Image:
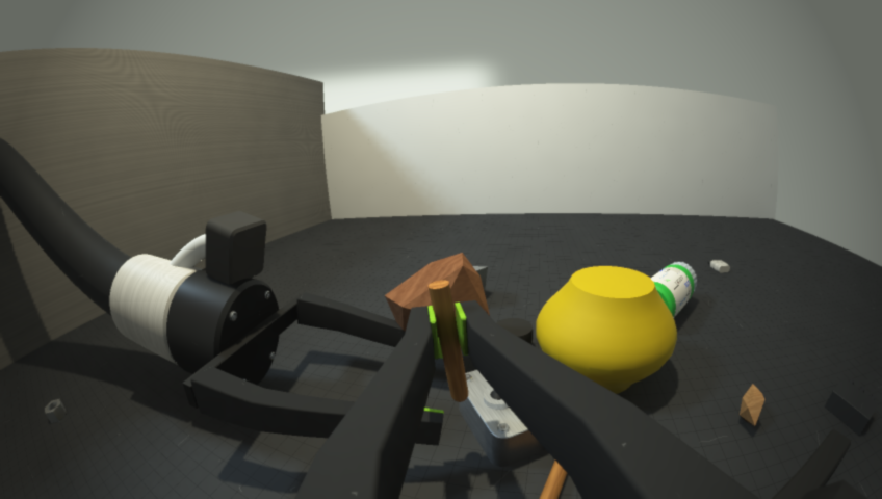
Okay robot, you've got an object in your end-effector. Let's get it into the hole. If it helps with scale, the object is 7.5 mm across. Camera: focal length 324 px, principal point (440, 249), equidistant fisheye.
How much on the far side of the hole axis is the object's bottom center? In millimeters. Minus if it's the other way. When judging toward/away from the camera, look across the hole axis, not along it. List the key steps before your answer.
Bottom at (461, 399), hole at (498, 394)
Gap along the axis ≈ 11.2 mm
Pushed straight in, it lands at (462, 417)
Its miss has a component of 22.2 px toward the camera
Scale that way ≈ 1.44 px/mm
Offset = 22.2 / 1.44 = 15.4 mm
So: -15.4
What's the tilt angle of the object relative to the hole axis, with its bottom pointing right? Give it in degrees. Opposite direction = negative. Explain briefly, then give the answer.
Bottom at (461, 399)
50 mm back along its center line: (440, 295)
If it were straight, that would be at (454, 293)
The difference has a component of 13.5 px left
At about 2.82 px/mm, that's 13.5 / 2.82 = 4.8 mm
Its back end leans asin(4.8 / 50) = 6° that way, so its bottom points right
So: 6
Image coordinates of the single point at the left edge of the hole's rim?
(490, 394)
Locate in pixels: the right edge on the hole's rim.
(507, 393)
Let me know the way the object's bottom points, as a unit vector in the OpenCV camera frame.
[0.17, 0.95, 0.27]
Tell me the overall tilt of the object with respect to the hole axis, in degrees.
6
